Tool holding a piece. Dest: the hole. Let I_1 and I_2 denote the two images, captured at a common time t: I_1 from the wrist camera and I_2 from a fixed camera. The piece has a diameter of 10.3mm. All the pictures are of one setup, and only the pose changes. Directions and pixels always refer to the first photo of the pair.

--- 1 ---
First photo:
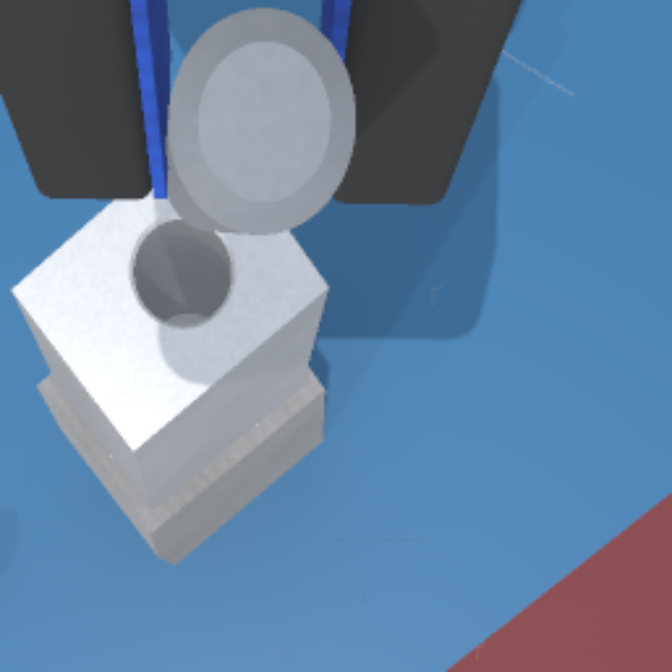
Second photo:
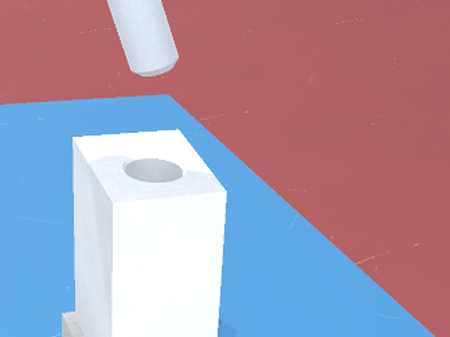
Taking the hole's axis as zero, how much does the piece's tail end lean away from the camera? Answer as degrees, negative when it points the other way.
-19.7
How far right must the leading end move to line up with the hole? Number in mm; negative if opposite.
-4
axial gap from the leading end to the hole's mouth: 25 mm

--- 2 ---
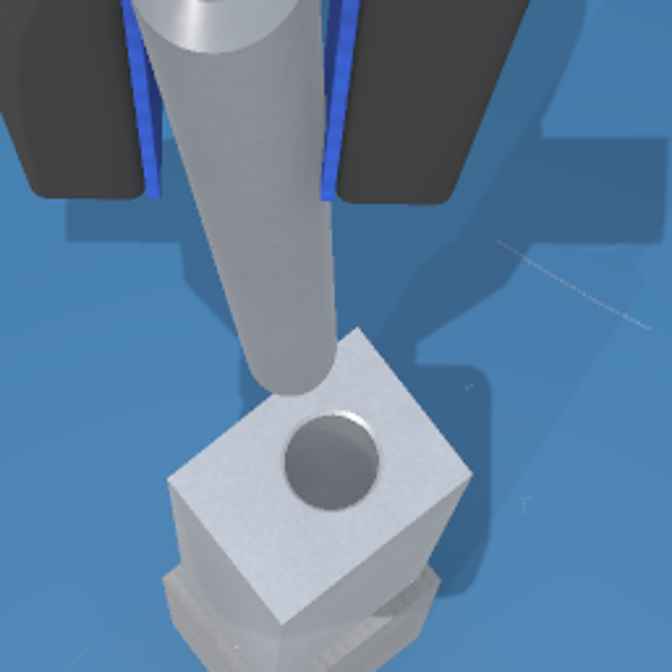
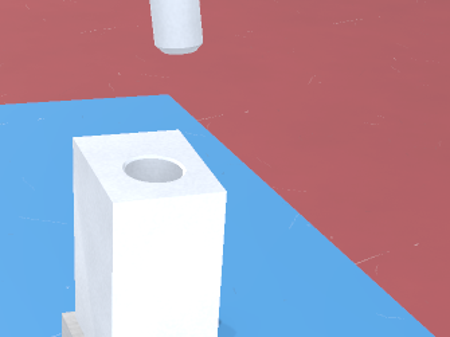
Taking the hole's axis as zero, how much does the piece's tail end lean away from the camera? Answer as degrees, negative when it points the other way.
-11.0
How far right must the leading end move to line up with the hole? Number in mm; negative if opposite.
7
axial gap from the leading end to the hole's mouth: 26 mm

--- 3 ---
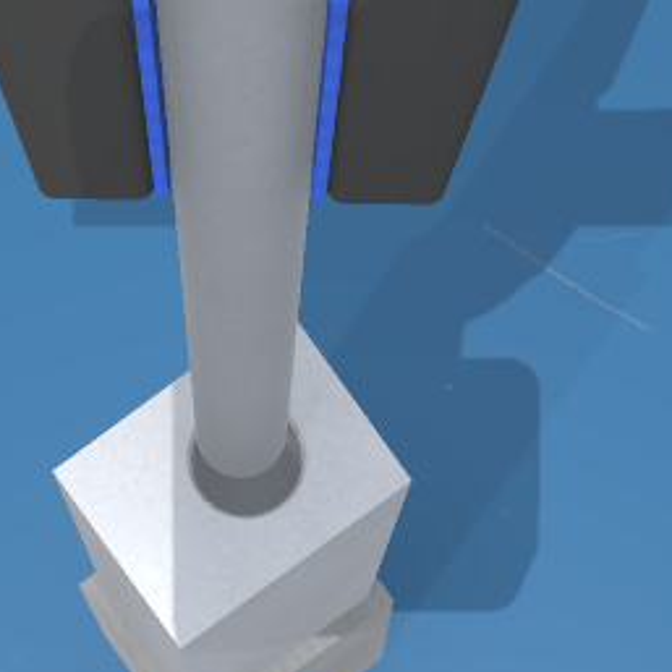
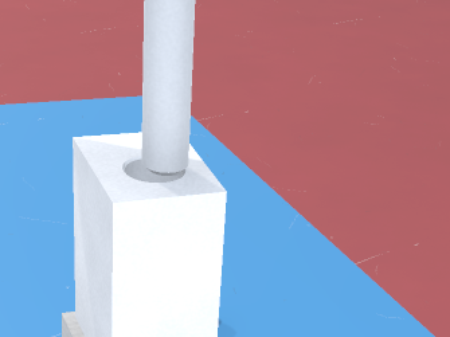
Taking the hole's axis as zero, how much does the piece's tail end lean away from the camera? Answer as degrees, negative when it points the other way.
-0.1
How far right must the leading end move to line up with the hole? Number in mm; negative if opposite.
1
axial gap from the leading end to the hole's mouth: 0 mm
